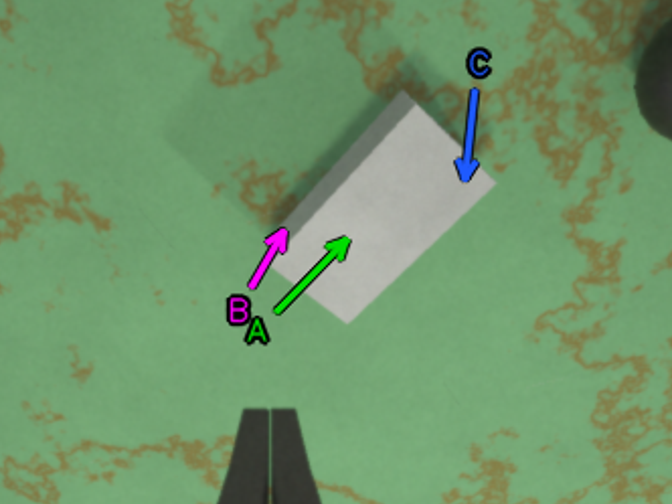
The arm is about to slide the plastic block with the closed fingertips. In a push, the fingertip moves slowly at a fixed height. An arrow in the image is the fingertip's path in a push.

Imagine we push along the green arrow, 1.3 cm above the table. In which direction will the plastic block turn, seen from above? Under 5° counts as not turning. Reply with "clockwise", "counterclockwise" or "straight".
straight
